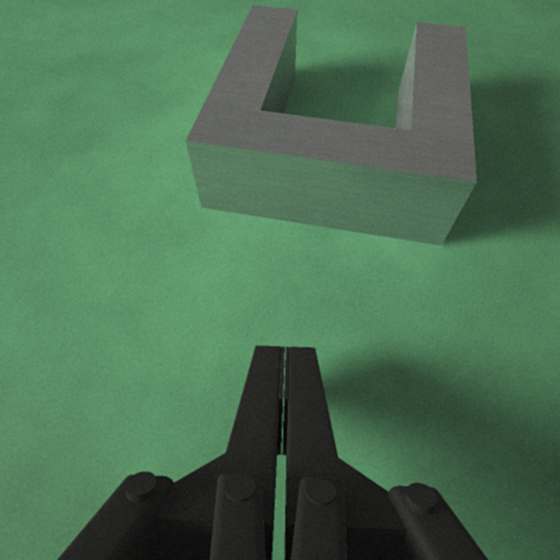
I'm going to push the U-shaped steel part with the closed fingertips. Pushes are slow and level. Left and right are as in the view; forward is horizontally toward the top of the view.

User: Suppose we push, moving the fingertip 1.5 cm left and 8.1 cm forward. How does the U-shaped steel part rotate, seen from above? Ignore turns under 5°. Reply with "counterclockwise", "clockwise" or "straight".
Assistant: clockwise

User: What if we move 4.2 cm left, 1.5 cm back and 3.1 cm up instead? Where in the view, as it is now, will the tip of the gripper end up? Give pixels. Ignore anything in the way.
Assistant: (68, 390)
